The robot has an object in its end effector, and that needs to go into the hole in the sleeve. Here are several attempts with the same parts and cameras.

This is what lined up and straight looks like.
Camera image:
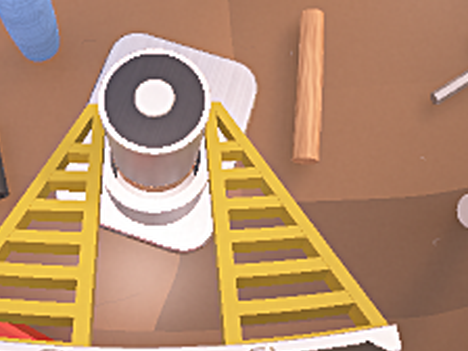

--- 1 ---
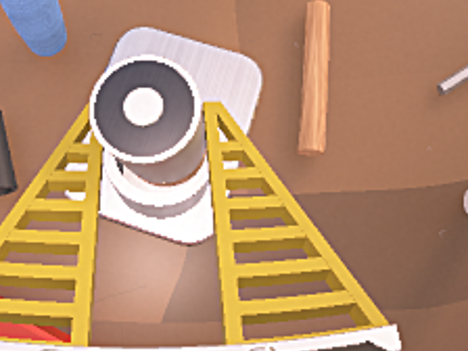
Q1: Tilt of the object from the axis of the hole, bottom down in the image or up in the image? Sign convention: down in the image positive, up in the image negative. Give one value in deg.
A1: -3.1

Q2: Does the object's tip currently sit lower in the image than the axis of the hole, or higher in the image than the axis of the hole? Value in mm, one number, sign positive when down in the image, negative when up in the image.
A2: 0.3

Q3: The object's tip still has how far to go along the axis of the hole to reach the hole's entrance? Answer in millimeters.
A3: Can't tell exactly from nearly end-on: about 0 to 9 mm. A side view would settle it.

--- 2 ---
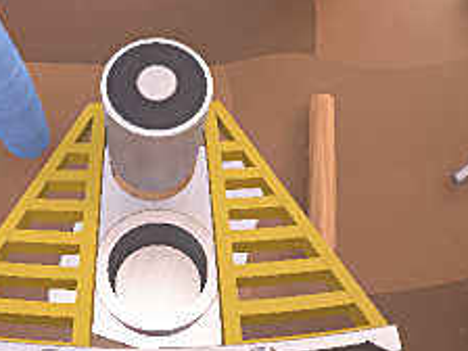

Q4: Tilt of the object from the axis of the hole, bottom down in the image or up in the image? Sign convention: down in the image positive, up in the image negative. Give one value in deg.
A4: 0.6

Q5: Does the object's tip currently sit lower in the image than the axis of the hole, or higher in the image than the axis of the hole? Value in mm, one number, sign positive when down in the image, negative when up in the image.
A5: -33.4

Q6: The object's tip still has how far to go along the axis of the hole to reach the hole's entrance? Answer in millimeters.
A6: Can't tell exactly from nearly end-on: about 0 to 4 mm. A side view would settle it.

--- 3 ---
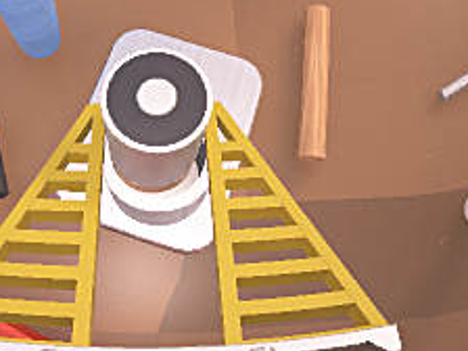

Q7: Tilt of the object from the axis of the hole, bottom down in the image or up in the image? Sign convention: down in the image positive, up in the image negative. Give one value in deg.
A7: 0.6

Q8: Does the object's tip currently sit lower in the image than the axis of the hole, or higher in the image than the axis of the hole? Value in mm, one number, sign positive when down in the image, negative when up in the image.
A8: -0.2

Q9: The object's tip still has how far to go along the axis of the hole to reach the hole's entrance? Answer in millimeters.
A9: Can't tell exactly from nearly end-on: about 0 to 3 mm. A side view would settle it.

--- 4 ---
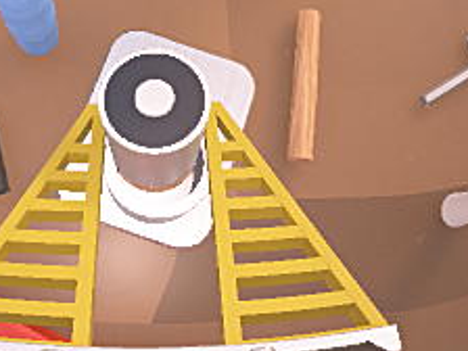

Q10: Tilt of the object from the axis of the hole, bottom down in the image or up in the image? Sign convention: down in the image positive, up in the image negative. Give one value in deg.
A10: 3.9

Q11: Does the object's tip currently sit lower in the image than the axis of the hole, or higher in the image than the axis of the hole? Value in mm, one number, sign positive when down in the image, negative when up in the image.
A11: -1.6

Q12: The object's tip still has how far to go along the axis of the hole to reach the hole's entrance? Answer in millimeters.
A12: Can't tell exactly from nearly end-on: about 0 to 13 mm. A side view would settle it.

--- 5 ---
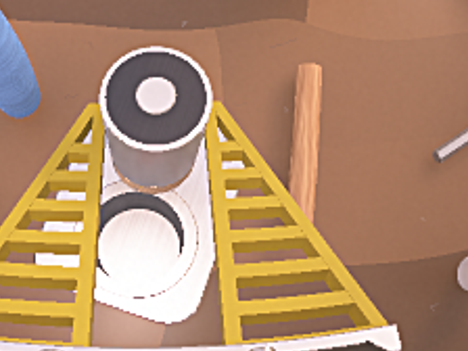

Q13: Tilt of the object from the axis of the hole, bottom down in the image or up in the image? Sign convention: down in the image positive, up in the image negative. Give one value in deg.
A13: 0.5

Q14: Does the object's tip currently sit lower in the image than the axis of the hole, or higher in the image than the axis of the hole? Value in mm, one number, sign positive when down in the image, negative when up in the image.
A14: -26.2

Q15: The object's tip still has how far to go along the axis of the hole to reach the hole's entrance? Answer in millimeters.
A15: Can't tell exactly from nearly end-on: about 0 to 5 mm. A side view would settle it.

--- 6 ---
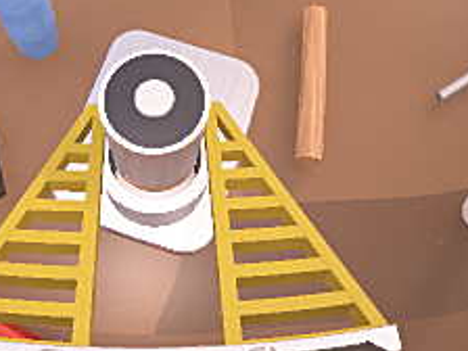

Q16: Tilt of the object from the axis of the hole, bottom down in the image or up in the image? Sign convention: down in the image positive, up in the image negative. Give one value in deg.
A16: -0.2

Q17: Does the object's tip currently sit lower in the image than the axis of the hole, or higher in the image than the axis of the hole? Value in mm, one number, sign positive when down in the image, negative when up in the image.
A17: -1.0

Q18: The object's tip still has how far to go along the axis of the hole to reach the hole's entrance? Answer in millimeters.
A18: Can't tell exactly from nearly end-on: about 0 to 3 mm. A side view would settle it.

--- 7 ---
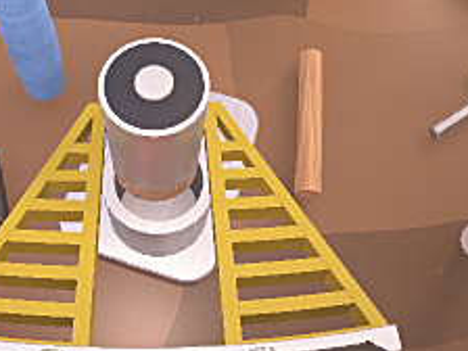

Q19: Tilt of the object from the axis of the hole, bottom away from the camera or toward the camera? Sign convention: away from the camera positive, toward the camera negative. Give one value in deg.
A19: 0.0

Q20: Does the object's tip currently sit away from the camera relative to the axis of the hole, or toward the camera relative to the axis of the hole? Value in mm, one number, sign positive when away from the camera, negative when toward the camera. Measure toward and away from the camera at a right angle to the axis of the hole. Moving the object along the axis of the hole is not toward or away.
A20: 1.6
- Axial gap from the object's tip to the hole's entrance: 11.9 mm
